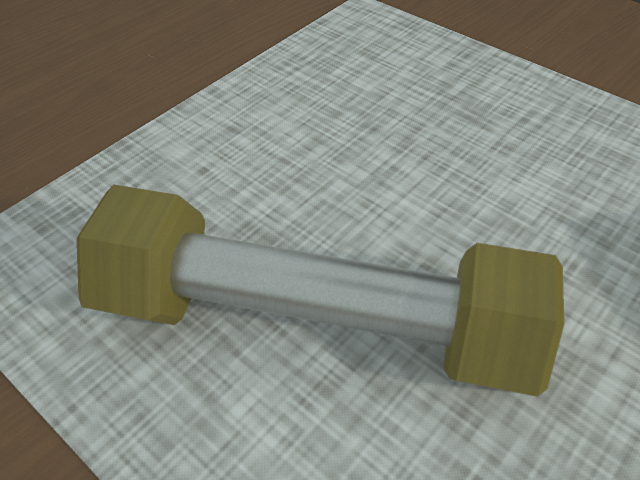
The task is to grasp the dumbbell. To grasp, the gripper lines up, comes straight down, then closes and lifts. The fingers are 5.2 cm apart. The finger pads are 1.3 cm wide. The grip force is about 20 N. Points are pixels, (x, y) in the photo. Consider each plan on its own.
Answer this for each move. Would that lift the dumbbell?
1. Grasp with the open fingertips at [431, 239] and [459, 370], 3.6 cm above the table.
No
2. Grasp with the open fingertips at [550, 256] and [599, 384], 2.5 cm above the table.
No
